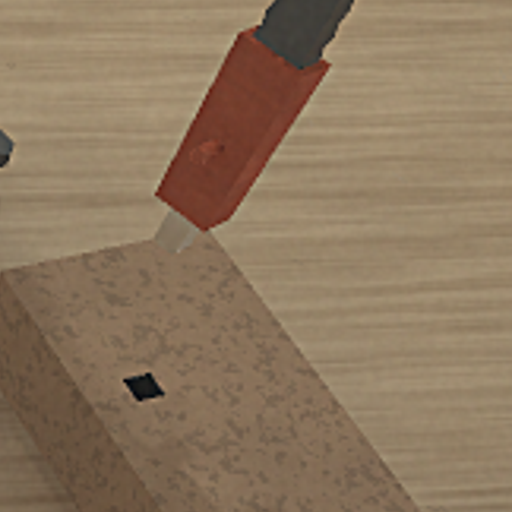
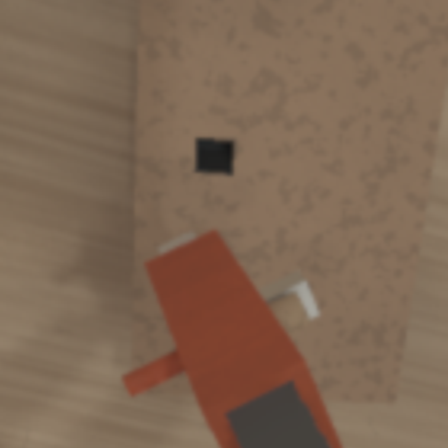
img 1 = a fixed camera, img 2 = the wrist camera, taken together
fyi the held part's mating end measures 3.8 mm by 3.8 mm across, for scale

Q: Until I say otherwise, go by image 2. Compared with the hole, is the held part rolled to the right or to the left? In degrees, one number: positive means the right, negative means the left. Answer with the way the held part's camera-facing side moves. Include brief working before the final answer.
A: Across its tip, its midline runs from (168, 255) to (192, 243)
Matched to the hole, that would run from (167, 250) to (193, 248)
So it's rolled about 24° to the left
Answer: -24
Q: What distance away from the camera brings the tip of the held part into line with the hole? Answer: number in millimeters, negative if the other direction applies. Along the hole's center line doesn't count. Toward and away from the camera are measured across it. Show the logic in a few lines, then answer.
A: Image 2: tip at (180, 249), hole at (214, 156)
Image 1: tip at (168, 246), hole at (144, 387)
Let g be the gap along the axis, d the offset away from image 2's camera, and s the offset to the right in image 2
s ≈ -3.0 mm
In image 2 it looks 9.4 mm out along the axis: 0.42 g + 0.91 d + 0.02 s = 9.4
In image 1 it looks 18.7 mm out along the axis: 0.74 g - 0.51 d + 0.45 s = 18.7
Solving: g = 26.0 mm, d = -1.6 mm
Answer: 1.6
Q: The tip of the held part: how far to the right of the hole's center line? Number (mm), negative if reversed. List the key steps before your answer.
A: Tip at (180, 249), hole at (214, 156)
Gap along the axis ≈ 26.2 mm
Pushed straight in, it lands at (190, 142)
Its miss has a component of 25.0 px to the left
Scale that way ≈ 8.48 px/mm
Offset = 25.0 / 8.48 = 2.9 mm
Answer: -2.9
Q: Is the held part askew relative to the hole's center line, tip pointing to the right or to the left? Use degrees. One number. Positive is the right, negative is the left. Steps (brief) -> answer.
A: Tip at (180, 249)
30 mm back along its center line: (268, 418)
If it were straight, that would be at (161, 436)
The difference has a component of 105.7 px to the right
At about 12.85 px/mm, that's 105.7 / 12.85 = 8.2 mm
Its back end leans asin(8.2 / 30) = 16° that way, so its tip points to the left
Answer: -16
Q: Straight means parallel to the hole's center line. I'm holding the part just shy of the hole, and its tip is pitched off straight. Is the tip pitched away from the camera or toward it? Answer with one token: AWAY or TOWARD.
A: AWAY
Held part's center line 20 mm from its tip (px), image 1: (240, 124)
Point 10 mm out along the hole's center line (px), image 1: (162, 336)
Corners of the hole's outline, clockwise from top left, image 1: (123, 379), (149, 373), (164, 394), (138, 400)
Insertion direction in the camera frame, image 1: [-0.12, 0.64, 0.76]
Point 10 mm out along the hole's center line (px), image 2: (212, 193)
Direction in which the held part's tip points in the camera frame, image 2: [-0.35, -0.47, 0.81]
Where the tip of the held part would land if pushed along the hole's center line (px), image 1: (120, 383)
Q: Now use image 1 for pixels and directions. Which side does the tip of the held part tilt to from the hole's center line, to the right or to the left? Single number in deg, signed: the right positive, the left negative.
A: -10
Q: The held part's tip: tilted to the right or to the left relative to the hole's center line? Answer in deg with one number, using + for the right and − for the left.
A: -10
